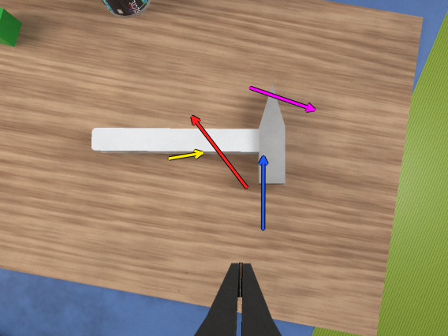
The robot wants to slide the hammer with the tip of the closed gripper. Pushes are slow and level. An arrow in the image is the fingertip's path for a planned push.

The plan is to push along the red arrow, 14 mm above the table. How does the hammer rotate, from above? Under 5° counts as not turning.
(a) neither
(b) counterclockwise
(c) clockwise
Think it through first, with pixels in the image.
The push goes from (246, 187) to (192, 117).
In the image, it goes mostly up.
The center of mass is at (261, 144).
The push's line passes left of the center of mass.
Pushing up, left of the center of mass, turns it clockwise.
Answer: c
